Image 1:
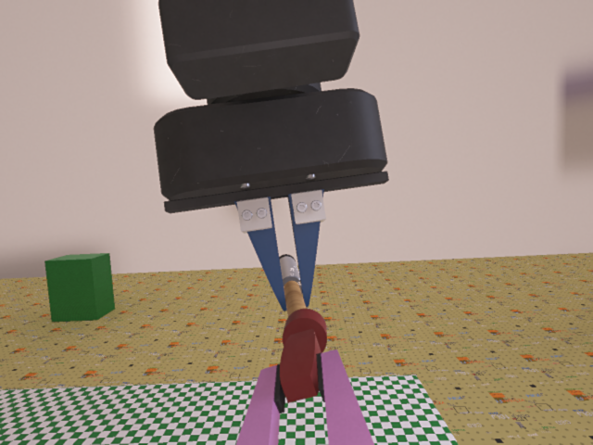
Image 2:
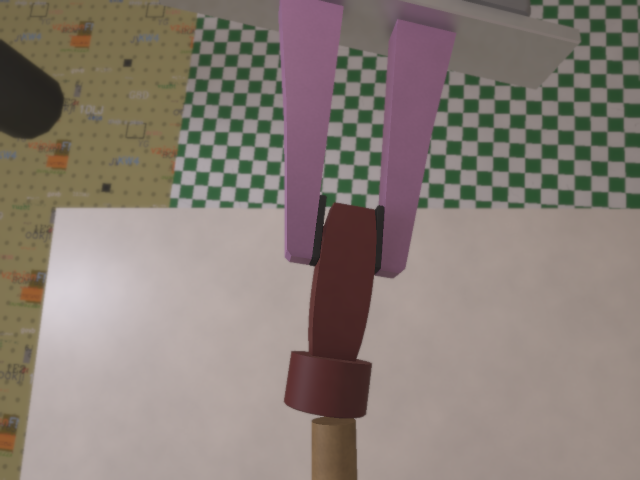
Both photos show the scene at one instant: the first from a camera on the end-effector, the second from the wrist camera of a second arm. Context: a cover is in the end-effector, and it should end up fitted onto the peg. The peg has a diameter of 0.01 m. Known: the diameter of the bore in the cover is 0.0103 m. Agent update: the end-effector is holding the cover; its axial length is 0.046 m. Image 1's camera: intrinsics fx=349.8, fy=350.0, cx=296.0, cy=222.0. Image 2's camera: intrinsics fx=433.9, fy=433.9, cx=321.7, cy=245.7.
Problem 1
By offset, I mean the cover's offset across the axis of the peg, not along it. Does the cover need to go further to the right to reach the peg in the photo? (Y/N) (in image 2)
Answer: Y
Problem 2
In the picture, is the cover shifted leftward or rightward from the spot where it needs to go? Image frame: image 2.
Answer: It's shifted leftward.
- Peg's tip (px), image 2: (333, 420)
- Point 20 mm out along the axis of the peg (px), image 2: (332, 329)
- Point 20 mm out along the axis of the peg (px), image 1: (306, 350)
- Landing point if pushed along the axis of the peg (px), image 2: (324, 422)
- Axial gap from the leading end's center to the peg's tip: 2.9 mm
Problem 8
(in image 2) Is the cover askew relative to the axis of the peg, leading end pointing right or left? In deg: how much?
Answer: Left, 9°
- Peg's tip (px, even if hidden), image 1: (301, 329)
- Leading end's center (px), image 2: (324, 408)
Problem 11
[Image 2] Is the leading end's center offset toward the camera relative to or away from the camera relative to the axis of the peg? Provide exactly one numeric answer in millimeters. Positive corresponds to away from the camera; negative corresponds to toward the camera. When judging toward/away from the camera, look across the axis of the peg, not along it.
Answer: -1.5
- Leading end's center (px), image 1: (305, 328)
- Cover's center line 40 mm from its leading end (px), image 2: (348, 233)
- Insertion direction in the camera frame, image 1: [-0.08, -0.11, 0.99]
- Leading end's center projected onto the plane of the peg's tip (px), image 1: (305, 325)
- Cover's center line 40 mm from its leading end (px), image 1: (300, 378)
